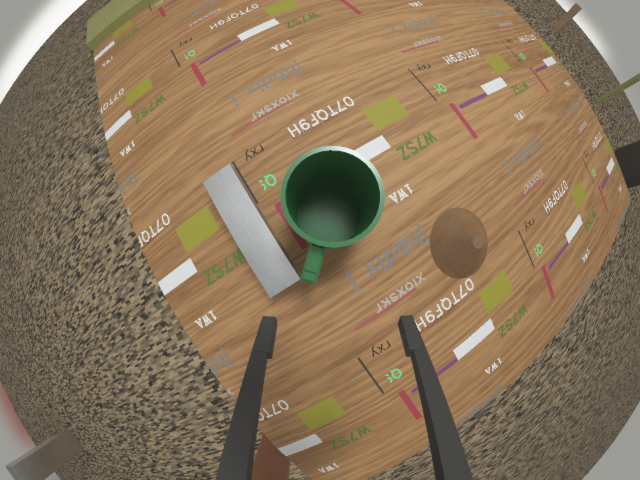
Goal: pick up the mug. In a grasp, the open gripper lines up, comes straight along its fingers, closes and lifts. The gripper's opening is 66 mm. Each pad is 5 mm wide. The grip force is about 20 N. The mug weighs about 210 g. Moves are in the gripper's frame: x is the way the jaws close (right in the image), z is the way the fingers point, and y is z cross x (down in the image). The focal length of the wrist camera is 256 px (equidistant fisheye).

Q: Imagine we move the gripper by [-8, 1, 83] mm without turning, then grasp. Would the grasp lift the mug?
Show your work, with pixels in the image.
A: Open fingertips: [281, 240] and [364, 241]
Their height above the table: 62 mm
Way in: clear.
The fingers overlap it by 24 mm from their tips.
Width at the pads: 40 mm
Once gripped, the pads press on it head-on.
Weight: about 210 g
Center of mass: [328, 214]
The pads can hold that.
Answer: Yes
